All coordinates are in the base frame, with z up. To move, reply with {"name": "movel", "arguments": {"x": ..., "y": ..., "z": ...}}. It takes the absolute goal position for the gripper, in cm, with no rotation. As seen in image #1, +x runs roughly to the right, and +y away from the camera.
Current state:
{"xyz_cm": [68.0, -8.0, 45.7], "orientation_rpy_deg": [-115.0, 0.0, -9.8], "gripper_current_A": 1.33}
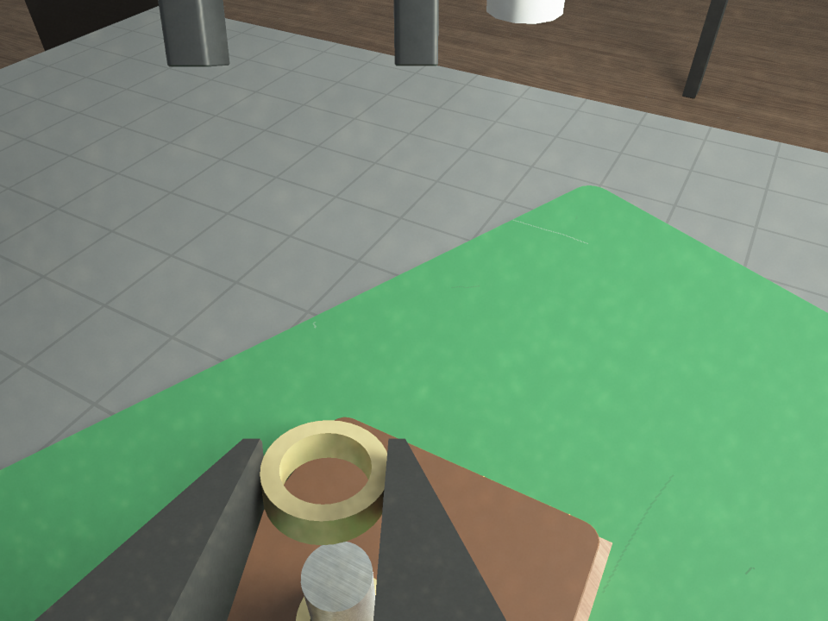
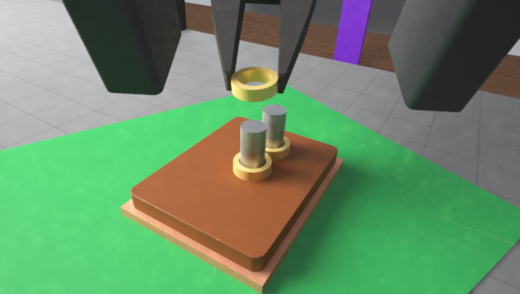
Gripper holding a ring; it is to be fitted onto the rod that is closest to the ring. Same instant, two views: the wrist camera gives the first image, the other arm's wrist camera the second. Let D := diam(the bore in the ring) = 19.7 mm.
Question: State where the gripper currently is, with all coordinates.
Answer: [68.0, -8.0, 45.7]
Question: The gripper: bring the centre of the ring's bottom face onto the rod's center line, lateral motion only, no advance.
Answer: {"name": "movel", "arguments": {"x": 67.9, "y": -8.6, "z": 45.7}}
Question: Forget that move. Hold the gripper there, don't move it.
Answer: {"name": "movel", "arguments": {"x": 68.0, "y": -8.0, "z": 45.7}}
